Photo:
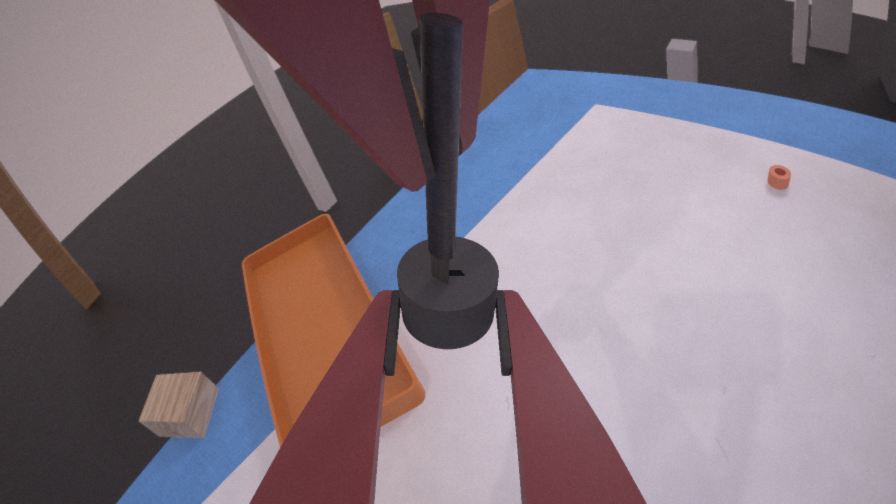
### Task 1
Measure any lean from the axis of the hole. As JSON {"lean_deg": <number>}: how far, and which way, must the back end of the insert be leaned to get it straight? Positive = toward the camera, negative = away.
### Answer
{"lean_deg": -9}
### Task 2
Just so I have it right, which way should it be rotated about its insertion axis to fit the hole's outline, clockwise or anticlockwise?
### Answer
Anticlockwise
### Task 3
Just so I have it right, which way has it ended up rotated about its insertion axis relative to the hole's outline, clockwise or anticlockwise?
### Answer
Clockwise
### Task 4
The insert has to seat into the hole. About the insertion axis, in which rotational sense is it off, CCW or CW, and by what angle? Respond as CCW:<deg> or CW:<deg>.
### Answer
CW:33
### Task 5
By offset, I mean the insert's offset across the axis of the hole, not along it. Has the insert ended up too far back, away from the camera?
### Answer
No
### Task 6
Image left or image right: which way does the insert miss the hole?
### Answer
Image left
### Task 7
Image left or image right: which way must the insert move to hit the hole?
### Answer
Image right
